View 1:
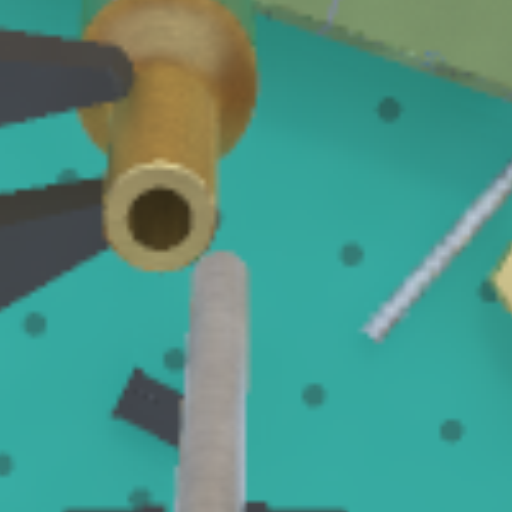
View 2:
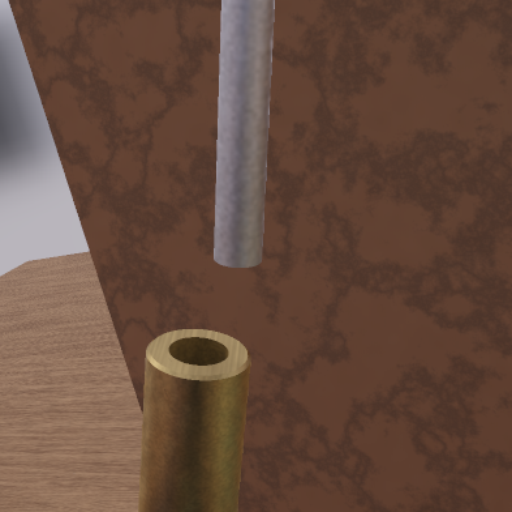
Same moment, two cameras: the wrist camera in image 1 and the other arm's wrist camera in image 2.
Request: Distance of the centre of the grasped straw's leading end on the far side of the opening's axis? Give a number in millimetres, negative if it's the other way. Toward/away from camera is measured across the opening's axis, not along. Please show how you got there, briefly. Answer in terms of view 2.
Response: View 2: tip at (237, 258), opening at (198, 350)
View 1: tip at (220, 278), opening at (159, 219)
Let g be the gap along the axis, d the offset away from view 2's camera, and s the offset to the right in view 2
s ≈ 3.8 mm
In view 2 it looks 11.1 mm out along the axis: 0.89 g + 0.46 d - 0.01 s = 11.1
In view 1 it looks 6.4 mm across the axis (right is positive): 0.97 d + 0.25 s = 6.4
Solving: g = 9.6 mm, d = 5.6 mm
Answer: 5.6
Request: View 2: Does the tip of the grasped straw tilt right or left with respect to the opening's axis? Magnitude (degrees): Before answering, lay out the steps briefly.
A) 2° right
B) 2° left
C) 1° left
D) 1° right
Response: Tip at (237, 258)
20 mm back along its center line: (244, 91)
If it were straight, that would be at (251, 91)
The difference has a component of 7.0 px left
At about 8.97 px/mm, that's 7.0 / 8.97 = 0.8 mm
Its tail end leans asin(0.8 / 20) = 2° that way, so its tip points right
Answer: A
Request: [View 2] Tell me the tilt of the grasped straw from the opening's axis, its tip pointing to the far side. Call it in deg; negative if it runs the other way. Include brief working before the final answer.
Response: Tip at (237, 258)
20 mm back along its center line: (244, 91)
If it were straight, that would be at (251, 91)
The difference has a component of 0.5 px to the near side
At about 1.48 px/mm, that's 0.5 / 1.48 = 0.3 mm
Its tail end leans asin(0.3 / 20) = 1° that way, so its tip points to the far side
Answer: 1
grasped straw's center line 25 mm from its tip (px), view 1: (216, 376)
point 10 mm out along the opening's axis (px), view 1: (158, 256)
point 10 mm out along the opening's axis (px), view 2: (204, 270)
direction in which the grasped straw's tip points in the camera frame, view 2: [-0.02, 0.95, 0.31]
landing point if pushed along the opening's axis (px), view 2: (231, 332)
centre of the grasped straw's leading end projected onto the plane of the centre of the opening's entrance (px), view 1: (219, 242)
